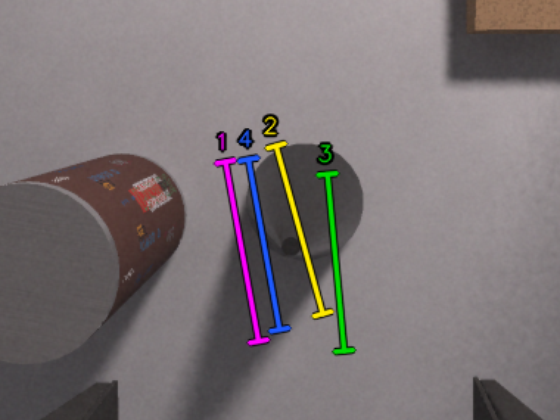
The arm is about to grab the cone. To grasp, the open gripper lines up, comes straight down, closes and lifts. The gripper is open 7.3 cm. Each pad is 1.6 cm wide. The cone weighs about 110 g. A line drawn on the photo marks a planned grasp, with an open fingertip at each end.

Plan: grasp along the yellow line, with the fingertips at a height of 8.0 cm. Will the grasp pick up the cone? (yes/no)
yes
